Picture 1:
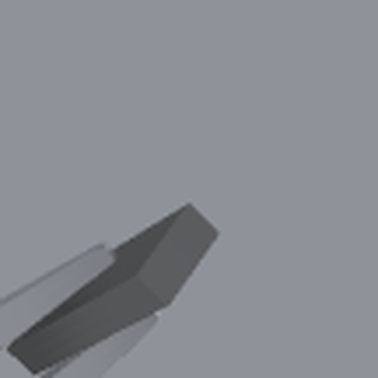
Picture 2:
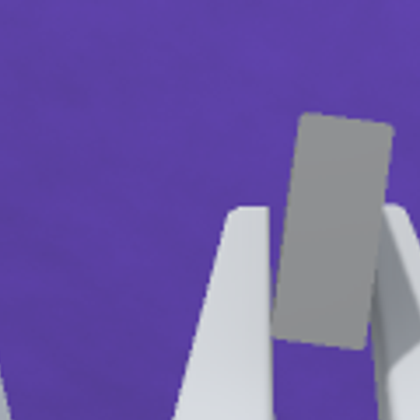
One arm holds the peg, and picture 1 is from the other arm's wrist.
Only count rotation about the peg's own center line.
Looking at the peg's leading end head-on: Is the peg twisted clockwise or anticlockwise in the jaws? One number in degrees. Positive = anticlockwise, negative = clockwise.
9
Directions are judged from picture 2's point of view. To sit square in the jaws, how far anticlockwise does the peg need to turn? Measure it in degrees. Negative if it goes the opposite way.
9
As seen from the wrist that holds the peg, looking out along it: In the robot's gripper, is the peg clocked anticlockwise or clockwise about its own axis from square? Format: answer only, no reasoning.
Clockwise
